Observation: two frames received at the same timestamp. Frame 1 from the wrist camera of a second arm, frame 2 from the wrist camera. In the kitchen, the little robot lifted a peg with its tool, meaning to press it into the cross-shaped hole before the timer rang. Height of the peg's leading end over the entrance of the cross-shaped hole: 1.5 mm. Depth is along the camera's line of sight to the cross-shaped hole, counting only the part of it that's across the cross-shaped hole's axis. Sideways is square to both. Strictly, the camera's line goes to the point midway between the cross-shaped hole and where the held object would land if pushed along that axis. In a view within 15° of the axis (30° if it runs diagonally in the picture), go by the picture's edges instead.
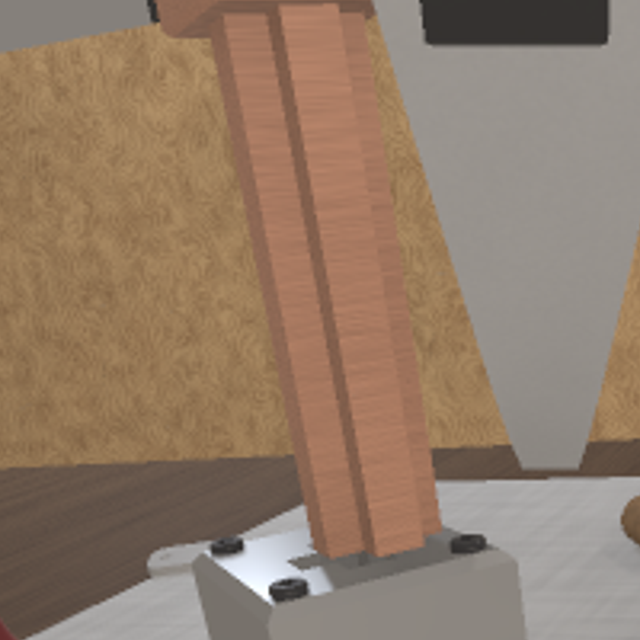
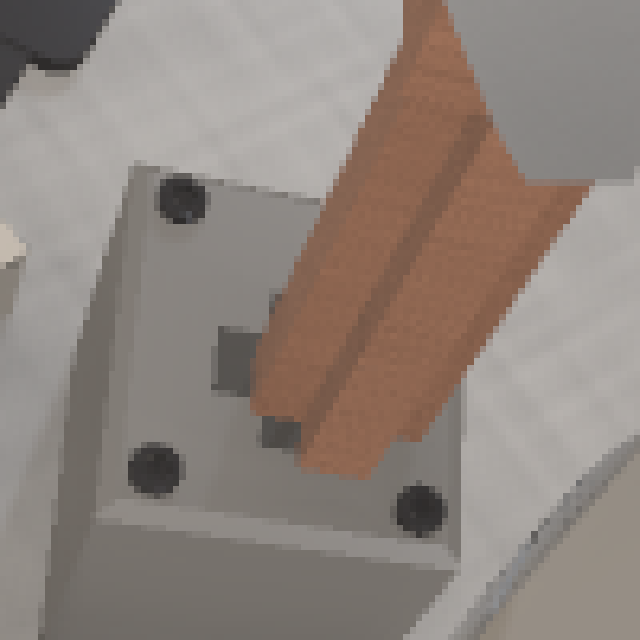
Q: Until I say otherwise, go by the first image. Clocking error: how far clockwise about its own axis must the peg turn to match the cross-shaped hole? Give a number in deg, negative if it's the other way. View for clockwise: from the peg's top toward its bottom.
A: -1
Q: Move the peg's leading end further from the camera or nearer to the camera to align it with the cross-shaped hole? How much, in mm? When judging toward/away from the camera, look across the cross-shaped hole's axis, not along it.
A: 1.5 mm further
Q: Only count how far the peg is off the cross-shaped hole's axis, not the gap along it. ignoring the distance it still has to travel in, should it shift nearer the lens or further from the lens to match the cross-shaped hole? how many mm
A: further from the lens, 1.5 mm
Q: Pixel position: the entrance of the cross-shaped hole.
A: (351, 551)
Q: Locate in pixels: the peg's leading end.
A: (378, 540)
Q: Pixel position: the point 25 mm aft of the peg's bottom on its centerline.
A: (350, 382)
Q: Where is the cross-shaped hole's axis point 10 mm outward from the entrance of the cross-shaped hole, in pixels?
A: (339, 491)
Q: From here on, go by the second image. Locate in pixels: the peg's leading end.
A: (337, 396)
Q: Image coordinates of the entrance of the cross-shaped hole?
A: (302, 373)
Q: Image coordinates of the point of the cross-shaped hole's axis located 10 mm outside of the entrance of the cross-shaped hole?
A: (324, 332)
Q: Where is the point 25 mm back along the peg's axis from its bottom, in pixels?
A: (399, 287)
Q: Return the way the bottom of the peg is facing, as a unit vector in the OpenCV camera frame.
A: [-0.37, 0.41, 0.84]
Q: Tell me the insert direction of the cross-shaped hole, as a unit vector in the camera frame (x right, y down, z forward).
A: [-0.37, 0.41, 0.84]
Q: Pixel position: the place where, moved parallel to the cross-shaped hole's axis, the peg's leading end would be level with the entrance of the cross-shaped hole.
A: (334, 402)
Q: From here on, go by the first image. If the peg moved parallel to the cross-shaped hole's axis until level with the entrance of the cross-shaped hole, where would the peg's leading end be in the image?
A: (380, 549)
